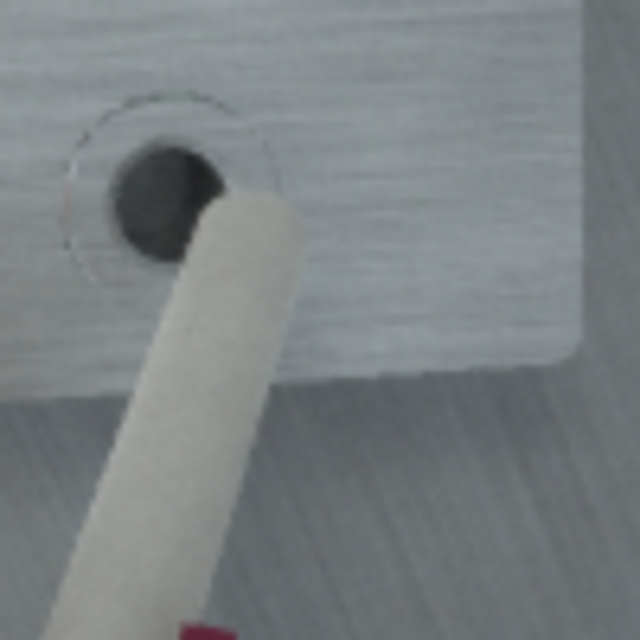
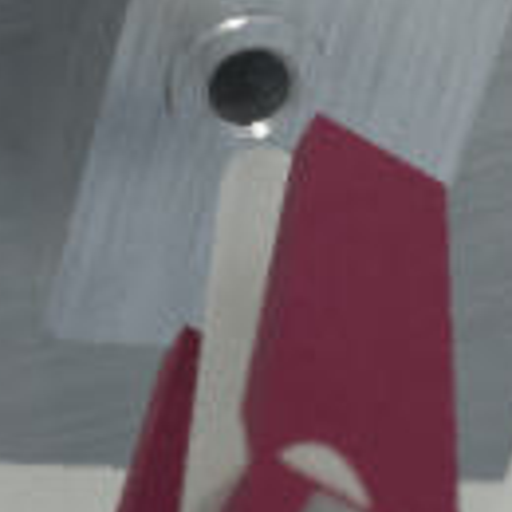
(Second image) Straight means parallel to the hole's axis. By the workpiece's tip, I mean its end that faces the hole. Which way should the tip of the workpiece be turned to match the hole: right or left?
Left

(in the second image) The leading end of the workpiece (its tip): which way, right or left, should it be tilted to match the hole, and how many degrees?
Left, 2.8°

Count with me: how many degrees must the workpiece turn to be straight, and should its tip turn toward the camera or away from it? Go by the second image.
26.5 degrees, toward the camera.

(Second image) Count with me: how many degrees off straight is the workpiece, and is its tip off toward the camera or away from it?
26.5 degrees, away from the camera.

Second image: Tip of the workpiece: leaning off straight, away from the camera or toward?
Away

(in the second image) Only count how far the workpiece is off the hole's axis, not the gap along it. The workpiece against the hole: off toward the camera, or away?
away

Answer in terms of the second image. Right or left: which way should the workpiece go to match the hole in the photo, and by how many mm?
Right, 3 mm

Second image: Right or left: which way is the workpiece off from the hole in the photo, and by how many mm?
Left, 3 mm
